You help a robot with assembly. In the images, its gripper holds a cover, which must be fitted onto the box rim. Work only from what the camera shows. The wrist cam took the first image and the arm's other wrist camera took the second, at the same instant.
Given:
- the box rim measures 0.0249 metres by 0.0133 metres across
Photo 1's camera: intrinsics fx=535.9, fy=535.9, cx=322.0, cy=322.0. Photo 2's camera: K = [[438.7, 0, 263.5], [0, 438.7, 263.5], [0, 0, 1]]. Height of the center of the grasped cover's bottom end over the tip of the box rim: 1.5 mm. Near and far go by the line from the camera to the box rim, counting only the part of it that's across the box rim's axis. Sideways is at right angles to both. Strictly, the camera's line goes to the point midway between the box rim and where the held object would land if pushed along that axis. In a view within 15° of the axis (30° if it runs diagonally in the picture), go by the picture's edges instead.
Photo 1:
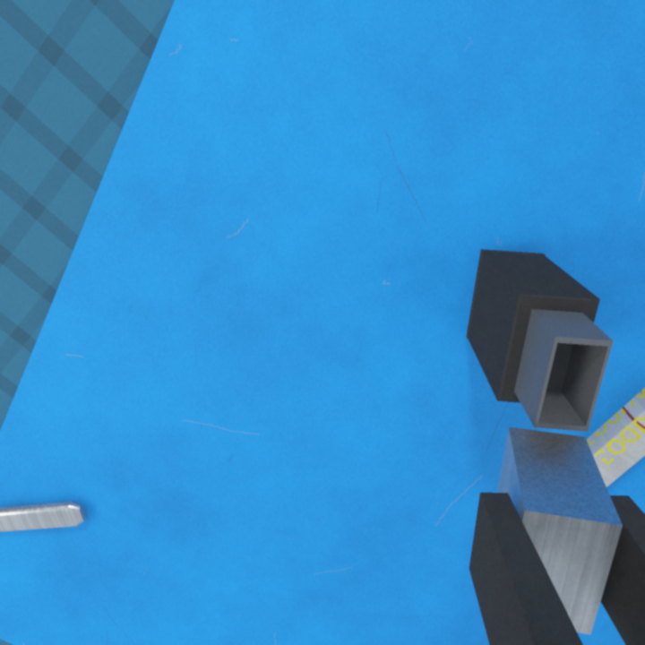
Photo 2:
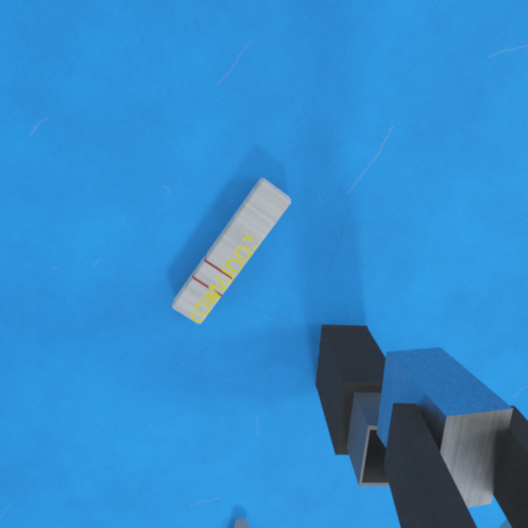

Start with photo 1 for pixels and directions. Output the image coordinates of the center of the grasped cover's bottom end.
(536, 479)
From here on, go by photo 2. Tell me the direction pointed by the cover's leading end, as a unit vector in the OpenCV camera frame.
[-0.20, -0.31, 0.93]
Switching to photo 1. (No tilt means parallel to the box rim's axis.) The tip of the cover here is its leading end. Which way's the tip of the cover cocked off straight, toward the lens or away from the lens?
Away
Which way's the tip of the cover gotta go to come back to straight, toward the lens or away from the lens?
Toward
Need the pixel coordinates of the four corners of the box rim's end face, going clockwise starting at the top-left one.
(555, 336), (613, 340), (587, 431), (534, 427)
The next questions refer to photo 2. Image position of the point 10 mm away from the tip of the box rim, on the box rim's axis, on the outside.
(392, 480)
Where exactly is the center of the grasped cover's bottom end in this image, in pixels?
(407, 390)
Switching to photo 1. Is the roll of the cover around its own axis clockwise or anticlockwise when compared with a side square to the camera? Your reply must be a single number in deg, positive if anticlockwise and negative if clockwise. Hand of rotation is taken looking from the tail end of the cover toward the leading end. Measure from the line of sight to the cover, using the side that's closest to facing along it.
-20
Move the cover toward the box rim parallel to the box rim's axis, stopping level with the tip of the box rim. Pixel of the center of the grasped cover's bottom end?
(534, 476)
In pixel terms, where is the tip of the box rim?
(572, 385)
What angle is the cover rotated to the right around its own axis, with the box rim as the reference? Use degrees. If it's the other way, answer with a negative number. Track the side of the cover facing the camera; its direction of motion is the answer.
-2
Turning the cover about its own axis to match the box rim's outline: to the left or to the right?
right
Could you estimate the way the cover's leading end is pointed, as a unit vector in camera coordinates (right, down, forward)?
[0.21, -0.36, 0.91]
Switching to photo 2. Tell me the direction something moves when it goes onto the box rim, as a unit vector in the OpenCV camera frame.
[-0.05, -0.31, 0.95]
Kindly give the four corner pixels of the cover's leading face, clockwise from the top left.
(386, 351), (439, 346), (426, 426), (376, 432)
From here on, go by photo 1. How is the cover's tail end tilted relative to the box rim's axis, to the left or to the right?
left
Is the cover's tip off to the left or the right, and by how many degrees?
The right, 7°
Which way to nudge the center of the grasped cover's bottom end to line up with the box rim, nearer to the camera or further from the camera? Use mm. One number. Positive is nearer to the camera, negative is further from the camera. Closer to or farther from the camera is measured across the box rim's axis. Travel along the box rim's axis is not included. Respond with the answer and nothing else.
19
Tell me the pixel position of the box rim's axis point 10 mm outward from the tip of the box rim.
(588, 407)
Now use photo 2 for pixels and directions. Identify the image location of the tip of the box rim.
(382, 456)
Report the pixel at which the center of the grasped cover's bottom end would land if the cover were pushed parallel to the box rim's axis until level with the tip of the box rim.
(405, 387)
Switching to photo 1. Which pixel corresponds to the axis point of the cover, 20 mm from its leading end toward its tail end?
(549, 535)
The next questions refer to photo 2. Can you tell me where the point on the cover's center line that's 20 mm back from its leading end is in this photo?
(444, 432)
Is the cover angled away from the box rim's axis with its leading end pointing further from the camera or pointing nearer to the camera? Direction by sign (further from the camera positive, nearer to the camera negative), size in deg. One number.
-4
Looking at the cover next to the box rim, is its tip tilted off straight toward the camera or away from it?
Its tip is tilted off toward the camera.
